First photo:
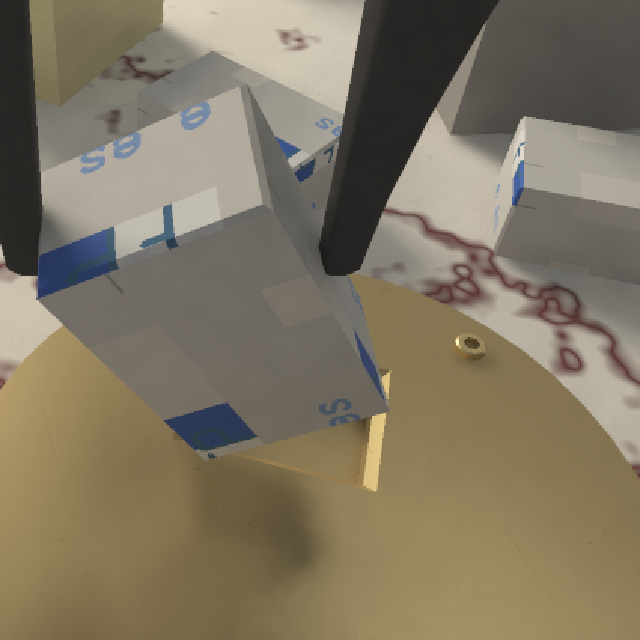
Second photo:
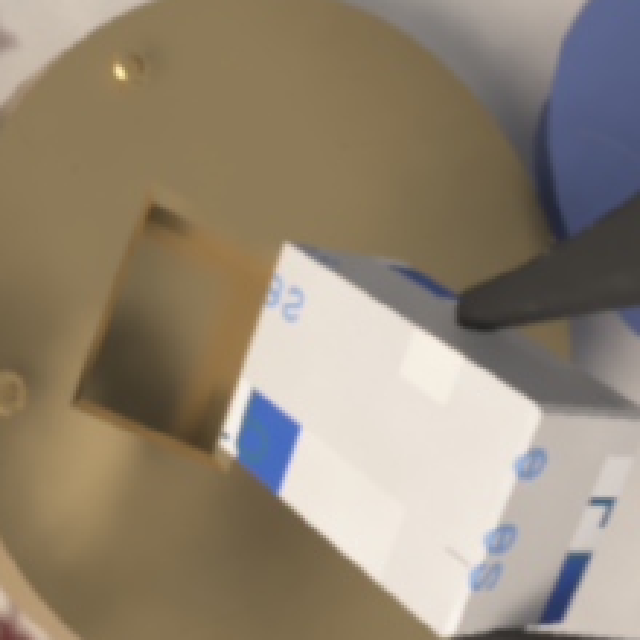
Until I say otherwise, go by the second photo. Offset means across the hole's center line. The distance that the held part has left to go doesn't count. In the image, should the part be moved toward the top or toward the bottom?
Top

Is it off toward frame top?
No

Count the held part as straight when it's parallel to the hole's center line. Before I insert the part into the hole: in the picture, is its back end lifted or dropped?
Dropped

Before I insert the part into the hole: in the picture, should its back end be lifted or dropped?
Lifted

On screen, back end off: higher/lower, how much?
Lower, 29°

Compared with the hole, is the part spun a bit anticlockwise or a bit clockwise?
anticlockwise

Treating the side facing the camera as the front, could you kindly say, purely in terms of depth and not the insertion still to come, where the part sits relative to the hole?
Behind it

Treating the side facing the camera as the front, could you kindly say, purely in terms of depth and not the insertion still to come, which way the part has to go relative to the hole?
Toward the front

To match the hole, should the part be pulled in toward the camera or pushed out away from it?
Pulled in
